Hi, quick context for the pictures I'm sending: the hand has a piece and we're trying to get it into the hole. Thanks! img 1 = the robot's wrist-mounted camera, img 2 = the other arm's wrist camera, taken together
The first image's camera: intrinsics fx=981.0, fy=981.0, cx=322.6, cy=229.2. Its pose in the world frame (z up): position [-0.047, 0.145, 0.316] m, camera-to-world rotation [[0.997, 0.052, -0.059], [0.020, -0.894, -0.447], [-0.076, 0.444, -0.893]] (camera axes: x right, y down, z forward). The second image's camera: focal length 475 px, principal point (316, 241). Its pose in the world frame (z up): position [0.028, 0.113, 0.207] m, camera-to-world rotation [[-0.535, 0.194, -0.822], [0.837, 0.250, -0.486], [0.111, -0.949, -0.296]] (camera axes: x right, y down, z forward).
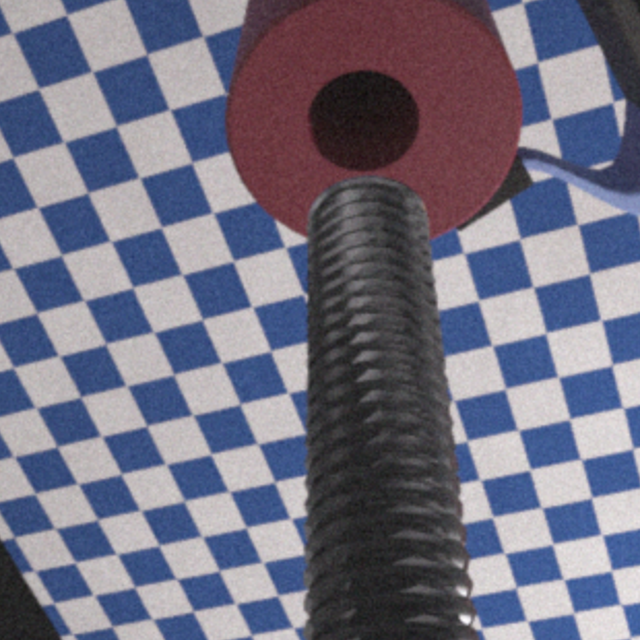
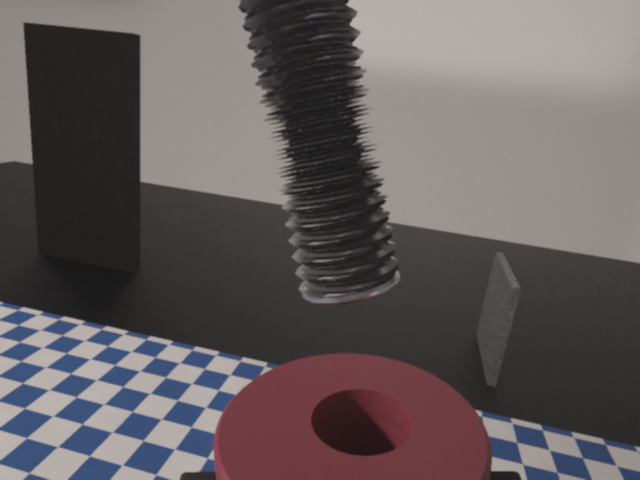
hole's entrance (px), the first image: (363, 122)
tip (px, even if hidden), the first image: (367, 217)
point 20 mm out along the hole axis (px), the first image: (366, 174)
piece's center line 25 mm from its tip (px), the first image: (373, 337)
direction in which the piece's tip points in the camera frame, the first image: [-0.01, -0.70, 0.72]
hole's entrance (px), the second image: (361, 419)
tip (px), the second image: (350, 286)
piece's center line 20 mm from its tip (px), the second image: (331, 185)
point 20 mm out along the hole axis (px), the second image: (362, 333)
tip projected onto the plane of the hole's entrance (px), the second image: (349, 414)
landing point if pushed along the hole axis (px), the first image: (362, 136)
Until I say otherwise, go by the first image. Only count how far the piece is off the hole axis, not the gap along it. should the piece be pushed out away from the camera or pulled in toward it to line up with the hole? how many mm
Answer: pulled in toward the camera, 2.8 mm
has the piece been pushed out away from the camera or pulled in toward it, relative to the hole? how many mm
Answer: pushed out away from the camera, 2.8 mm
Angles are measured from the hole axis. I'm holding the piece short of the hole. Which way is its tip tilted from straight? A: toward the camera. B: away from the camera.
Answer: A
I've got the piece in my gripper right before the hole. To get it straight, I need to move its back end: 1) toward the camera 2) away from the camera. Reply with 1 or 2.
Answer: 1
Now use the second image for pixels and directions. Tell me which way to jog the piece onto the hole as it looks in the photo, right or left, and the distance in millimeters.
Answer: Right, 2.5 millimeters
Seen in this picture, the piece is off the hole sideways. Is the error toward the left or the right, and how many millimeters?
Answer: Toward the left, 2.5 mm
